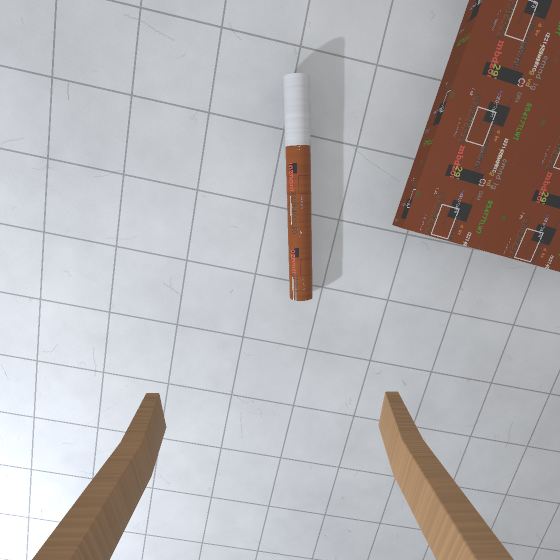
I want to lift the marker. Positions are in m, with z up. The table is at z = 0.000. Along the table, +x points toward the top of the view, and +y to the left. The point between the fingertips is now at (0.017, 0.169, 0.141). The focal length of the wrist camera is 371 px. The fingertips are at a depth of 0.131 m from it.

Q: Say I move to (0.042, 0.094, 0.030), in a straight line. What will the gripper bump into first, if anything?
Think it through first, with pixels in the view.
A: Path of the gripper's tip: (272, 410) to (390, 270)
Height above the table: 0.141 m to 0.030 m
Nothing is in the way.
Answer: Nothing
